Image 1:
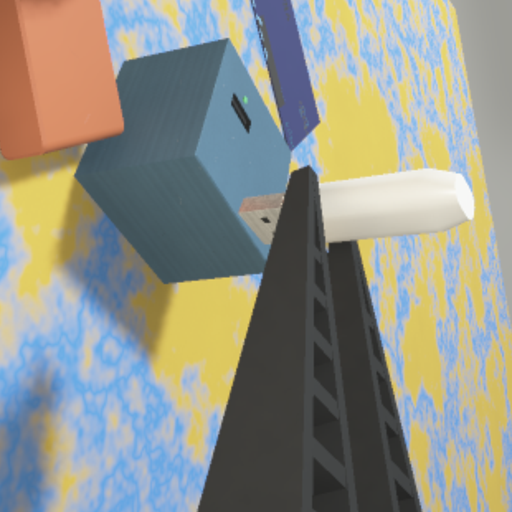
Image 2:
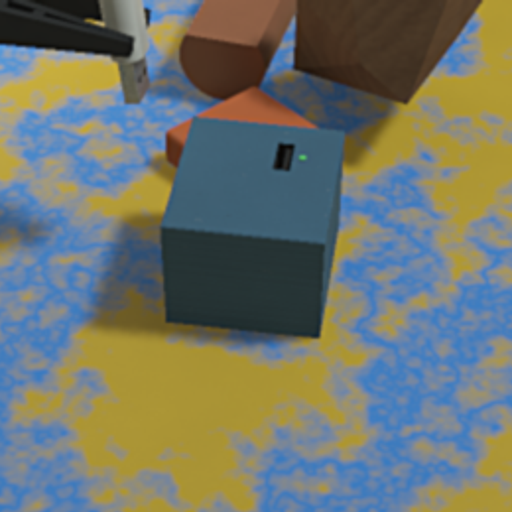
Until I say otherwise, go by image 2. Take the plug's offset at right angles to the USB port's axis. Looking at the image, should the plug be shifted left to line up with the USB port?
No
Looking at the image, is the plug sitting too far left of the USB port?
Yes
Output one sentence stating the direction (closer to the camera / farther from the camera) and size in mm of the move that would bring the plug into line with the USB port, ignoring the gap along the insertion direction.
Move it 11.6 mm closer to the camera.
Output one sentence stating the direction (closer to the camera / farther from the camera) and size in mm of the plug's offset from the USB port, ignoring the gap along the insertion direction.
The plug is 11.6 mm farther from the camera.
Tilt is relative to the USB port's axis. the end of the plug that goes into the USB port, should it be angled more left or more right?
left
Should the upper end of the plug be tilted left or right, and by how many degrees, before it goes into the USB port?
Right, 6 degrees
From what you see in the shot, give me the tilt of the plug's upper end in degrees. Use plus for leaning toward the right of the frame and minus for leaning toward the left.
-6°
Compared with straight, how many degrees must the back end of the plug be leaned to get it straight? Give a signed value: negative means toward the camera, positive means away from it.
-10°
